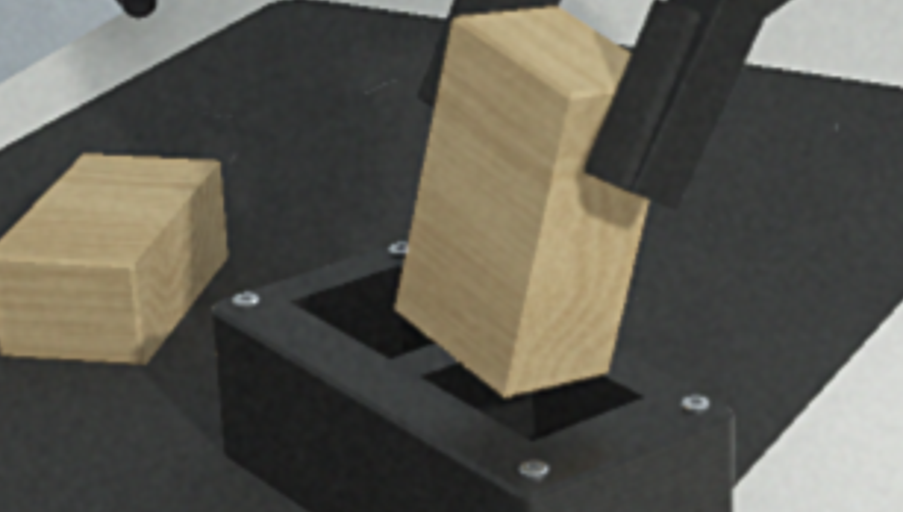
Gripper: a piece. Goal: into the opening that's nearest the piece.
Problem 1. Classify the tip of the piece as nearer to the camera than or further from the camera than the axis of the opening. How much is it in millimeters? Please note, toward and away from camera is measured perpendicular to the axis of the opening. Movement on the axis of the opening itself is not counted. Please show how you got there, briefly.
Leading end at [500, 344], opening at [531, 386]
Gap along the axis ≈ 9.9 mm
Pushed straight in, it lands at [502, 398]
Its miss has a component of 10.0 px nearer to the camera
Scale that way ≈ 2.71 px/mm
Offset = 10.0 / 2.71 = 3.7 mm
=> 3.7 mm nearer
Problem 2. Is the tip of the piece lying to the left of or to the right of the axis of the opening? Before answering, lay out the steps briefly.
Leading end at [500, 344], opening at [531, 386]
Gap along the axis ≈ 9.9 mm
Pushed straight in, it lands at [502, 398]
Its miss has a component of 29.4 px to the left
Scale that way ≈ 6.01 px/mm
Offset = 29.4 / 6.01 = 4.9 mm
=> Left
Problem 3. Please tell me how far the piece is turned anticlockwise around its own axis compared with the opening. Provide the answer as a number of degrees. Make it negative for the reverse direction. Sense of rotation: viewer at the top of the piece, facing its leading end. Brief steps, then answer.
Across its leading end, its midline runs from [451, 354] to [547, 334]
Matched to the opening, that would run from [450, 354] to [548, 335]
So it's rolled about 1° anticlockwise
=> 1
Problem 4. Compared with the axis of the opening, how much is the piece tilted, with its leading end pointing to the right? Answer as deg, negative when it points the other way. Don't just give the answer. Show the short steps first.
Leading end at [500, 344]
50 mm back along its center line: [560, 69]
If it were straight, that would be at [488, 58]
The difference has a component of 71.6 px to the right
At about 6.38 px/mm, that's 71.6 / 6.38 = 11.2 mm
Its top leans asin(11.2 / 50) = 13° that way, so its leading end points to the left
=> -13
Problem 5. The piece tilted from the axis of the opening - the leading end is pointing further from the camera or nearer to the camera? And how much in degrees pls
3° further
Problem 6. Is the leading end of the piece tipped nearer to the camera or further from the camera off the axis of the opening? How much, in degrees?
3° further
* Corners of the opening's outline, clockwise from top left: [418, 376], [530, 335], [645, 397], [532, 441]
